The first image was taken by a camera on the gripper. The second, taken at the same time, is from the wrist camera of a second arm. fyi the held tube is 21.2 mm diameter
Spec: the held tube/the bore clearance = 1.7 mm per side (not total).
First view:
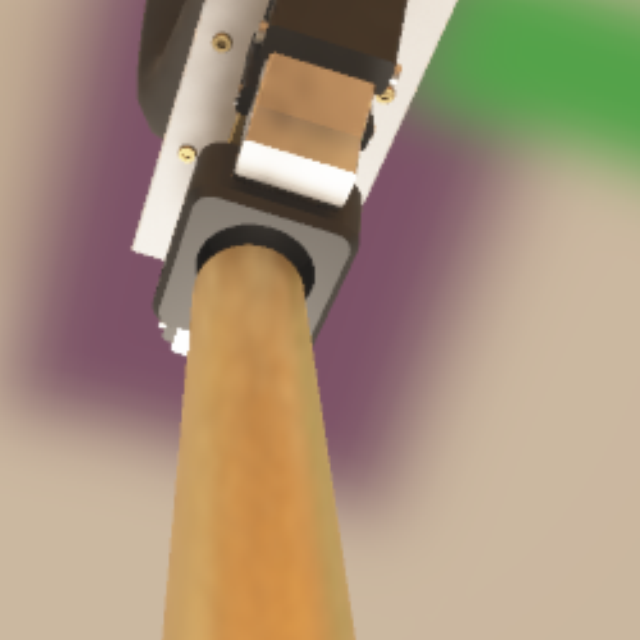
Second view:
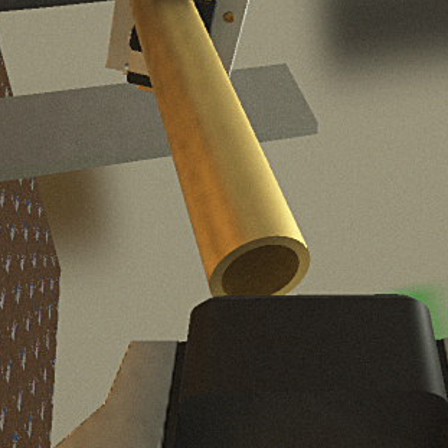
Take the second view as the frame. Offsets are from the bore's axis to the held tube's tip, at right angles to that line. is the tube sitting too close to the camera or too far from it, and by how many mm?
too close to the camera, 1.1 mm
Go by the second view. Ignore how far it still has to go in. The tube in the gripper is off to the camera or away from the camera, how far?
To the camera, 1.1 mm.
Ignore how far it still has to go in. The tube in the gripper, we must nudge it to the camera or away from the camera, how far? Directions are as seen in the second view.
Away from the camera, 1.1 mm.
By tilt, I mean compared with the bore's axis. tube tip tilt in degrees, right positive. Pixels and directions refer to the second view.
19
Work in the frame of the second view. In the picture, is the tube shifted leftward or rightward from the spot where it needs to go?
It's shifted leftward.
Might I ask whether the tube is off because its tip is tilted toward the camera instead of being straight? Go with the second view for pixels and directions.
Yes
